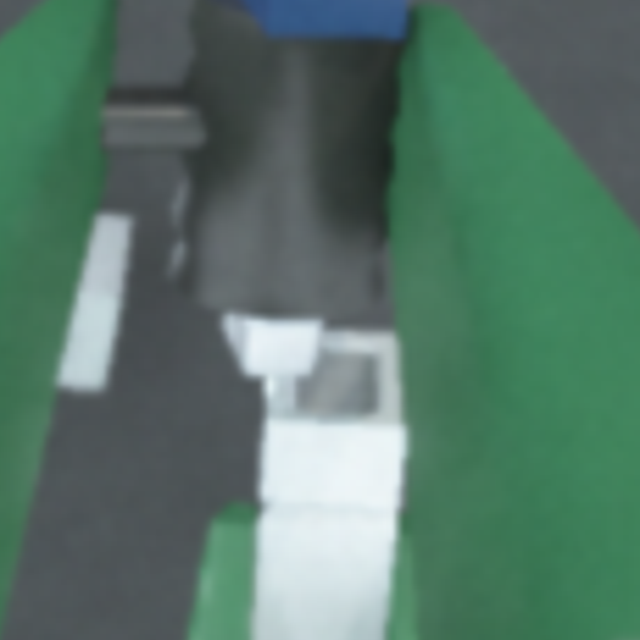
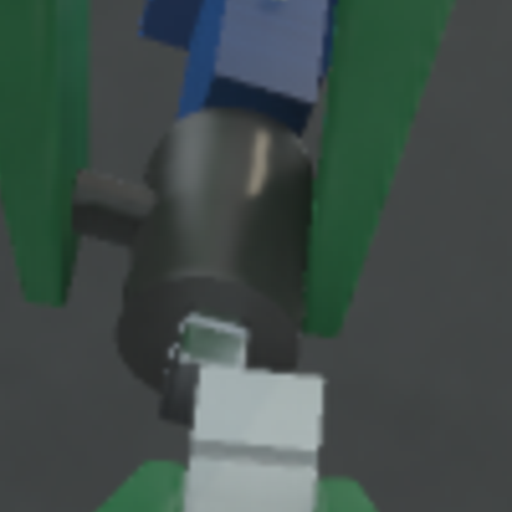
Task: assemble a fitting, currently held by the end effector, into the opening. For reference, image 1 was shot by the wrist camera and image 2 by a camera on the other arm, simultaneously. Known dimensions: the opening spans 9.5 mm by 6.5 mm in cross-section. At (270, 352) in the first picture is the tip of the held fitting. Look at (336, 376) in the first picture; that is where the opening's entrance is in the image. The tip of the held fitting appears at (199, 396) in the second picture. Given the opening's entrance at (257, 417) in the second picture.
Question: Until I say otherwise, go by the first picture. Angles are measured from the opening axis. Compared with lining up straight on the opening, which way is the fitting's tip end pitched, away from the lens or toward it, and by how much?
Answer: Toward the lens, 7°
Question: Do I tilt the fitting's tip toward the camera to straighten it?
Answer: No.
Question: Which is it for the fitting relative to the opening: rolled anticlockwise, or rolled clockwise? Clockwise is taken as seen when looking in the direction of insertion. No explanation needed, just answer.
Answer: anticlockwise
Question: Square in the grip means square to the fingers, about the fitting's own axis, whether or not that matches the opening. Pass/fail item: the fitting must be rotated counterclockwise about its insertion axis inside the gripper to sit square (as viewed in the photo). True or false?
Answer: False
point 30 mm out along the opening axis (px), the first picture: (365, 26)
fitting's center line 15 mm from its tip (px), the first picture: (286, 173)
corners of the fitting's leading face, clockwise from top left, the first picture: (225, 330), (293, 329), (317, 375), (246, 376)
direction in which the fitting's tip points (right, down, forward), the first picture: [-0.08, 0.94, 0.32]
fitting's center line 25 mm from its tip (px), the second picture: (228, 200)
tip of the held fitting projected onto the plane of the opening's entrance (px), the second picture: (197, 412)
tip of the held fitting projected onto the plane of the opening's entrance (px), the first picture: (269, 370)
